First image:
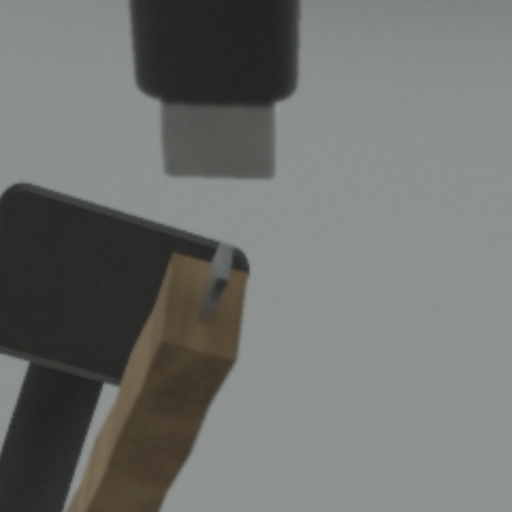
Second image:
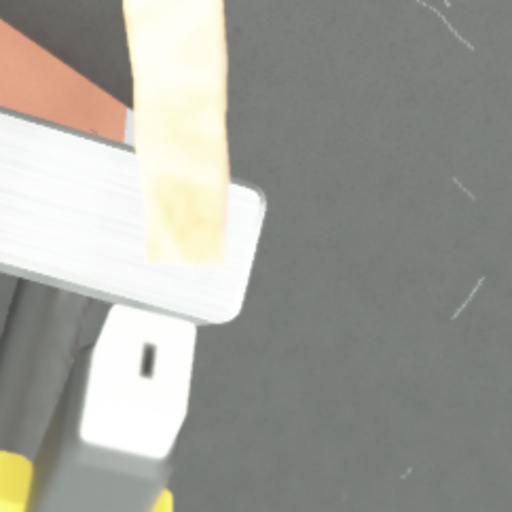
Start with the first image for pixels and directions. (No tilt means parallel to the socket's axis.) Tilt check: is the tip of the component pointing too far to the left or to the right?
right
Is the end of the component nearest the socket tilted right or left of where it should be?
right
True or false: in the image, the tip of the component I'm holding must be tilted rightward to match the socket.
False
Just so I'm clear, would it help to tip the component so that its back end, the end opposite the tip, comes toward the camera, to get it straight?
Yes
